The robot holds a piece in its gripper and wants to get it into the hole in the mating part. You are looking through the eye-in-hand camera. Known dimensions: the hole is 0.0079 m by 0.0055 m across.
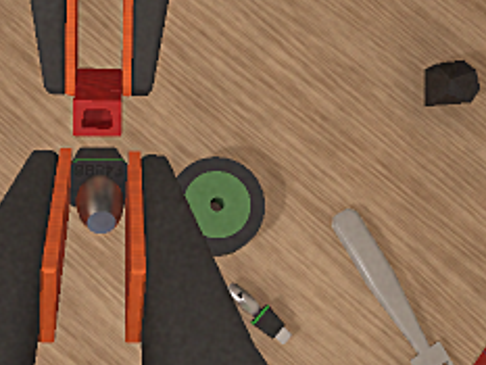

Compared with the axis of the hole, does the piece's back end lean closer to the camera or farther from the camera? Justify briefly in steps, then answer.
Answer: If it were straight, the piece would be seen about 27° from end-on
It's seen about 18° from end-on
Its back end leans 27 - 18 = 9° closer to the camera, so its leading end points farther from the camera
So: closer

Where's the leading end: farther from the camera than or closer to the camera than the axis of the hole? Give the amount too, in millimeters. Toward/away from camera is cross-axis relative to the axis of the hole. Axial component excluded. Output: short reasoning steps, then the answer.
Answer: Leading end at (96, 155), hole at (97, 119)
Gap along the axis ≈ 25.1 mm
Pushed straight in, it lands at (99, 111)
Its miss has a component of 8.4 px closer to the camera
Scale that way ≈ 3.58 px/mm
Offset = 8.4 / 3.58 = 2.3 mm
So: closer, 2.3 mm

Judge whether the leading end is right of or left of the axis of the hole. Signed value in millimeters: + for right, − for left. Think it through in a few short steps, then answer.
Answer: Leading end at (96, 155), hole at (97, 119)
Gap along the axis ≈ 25.1 mm
Pushed straight in, it lands at (99, 111)
Its miss has a component of 1.7 px right
Scale that way ≈ 3.97 px/mm
Offset = 1.7 / 3.97 = 0.4 mm
So: 0.4

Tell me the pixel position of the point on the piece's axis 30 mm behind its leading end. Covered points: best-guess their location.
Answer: (100, 203)

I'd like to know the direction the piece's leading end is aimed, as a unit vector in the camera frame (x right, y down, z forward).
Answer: [-0.18, -0.25, 0.95]
